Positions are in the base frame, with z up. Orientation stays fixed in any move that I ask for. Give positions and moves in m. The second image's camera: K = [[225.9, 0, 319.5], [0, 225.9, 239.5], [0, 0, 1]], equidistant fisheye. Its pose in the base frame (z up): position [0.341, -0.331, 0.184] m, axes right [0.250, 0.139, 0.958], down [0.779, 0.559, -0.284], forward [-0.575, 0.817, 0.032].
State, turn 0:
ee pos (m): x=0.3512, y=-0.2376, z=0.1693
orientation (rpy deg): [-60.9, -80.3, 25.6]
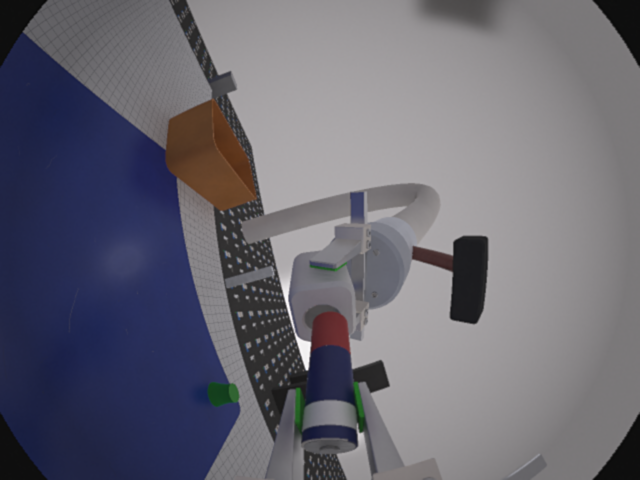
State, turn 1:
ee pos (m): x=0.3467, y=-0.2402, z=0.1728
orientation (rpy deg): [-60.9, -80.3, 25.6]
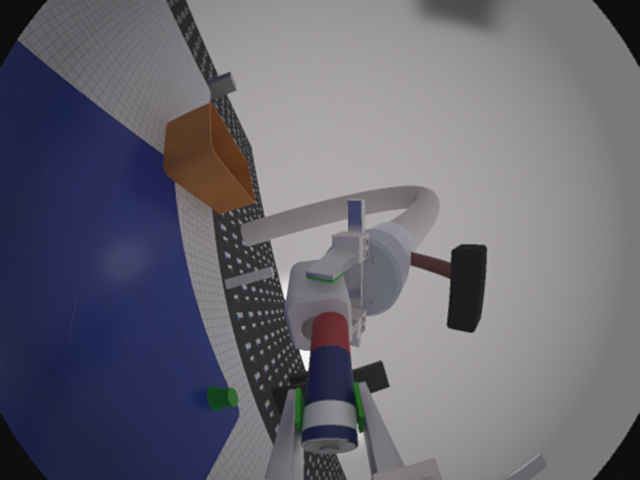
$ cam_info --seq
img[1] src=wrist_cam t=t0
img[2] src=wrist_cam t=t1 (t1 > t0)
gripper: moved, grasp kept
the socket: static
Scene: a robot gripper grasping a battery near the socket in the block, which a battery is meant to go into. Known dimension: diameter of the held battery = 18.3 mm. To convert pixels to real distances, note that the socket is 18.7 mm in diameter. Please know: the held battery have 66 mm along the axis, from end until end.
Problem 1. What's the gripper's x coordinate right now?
0.3467

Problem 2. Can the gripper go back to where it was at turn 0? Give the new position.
x=0.3512, y=-0.2376, z=0.1693
